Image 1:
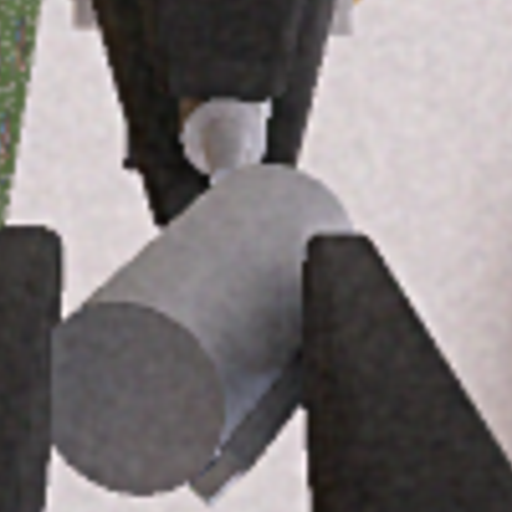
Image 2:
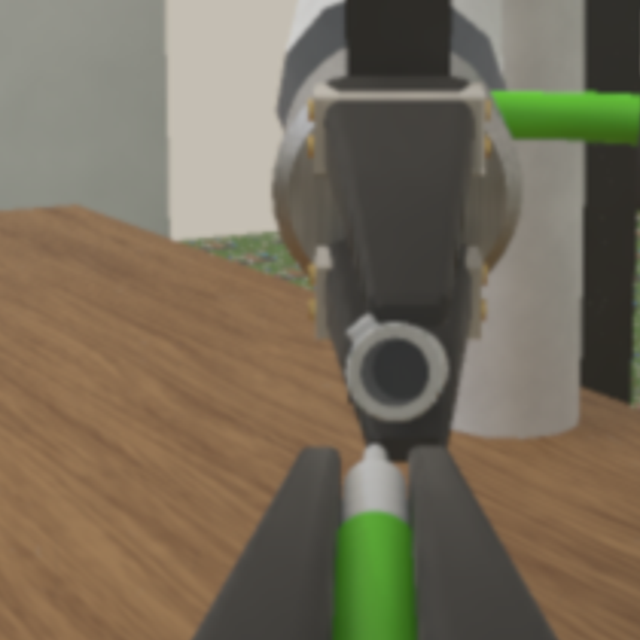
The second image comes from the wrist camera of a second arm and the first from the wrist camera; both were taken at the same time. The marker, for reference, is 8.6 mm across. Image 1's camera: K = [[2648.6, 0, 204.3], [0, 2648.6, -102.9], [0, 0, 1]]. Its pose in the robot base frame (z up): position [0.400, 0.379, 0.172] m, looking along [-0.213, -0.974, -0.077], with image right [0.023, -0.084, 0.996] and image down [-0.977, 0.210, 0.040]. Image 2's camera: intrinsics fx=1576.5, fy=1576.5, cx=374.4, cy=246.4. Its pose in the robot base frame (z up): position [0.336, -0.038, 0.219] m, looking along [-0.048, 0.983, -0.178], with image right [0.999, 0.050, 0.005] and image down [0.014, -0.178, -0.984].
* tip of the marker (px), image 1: (225, 181)
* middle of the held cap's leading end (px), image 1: (275, 246)
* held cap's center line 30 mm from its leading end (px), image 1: (148, 378)
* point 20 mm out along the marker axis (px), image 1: (227, 272)
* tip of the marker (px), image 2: (374, 454)
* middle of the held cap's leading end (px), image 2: (394, 372)
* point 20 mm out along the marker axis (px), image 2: (374, 400)
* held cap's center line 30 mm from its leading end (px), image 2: (403, 368)
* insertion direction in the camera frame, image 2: [0.00, 0.26, -0.97]
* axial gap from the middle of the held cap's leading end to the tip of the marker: 21.2 mm
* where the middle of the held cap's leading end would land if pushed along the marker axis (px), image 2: (396, 427)
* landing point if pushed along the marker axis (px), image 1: (269, 152)

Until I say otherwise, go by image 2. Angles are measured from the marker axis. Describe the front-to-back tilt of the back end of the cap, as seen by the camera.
Leaning away from the camera

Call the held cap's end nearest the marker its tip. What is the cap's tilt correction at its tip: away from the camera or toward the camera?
The tip needs 19° away from the camera.

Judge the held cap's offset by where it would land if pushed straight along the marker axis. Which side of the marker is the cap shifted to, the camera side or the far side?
The camera side, 3.7 mm.

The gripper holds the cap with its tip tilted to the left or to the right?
The tip is tilted to the left.

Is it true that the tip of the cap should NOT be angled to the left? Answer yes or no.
yes

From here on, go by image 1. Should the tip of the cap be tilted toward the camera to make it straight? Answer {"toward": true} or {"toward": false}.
{"toward": true}

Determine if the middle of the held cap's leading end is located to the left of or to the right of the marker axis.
right

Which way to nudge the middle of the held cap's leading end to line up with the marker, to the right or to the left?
left
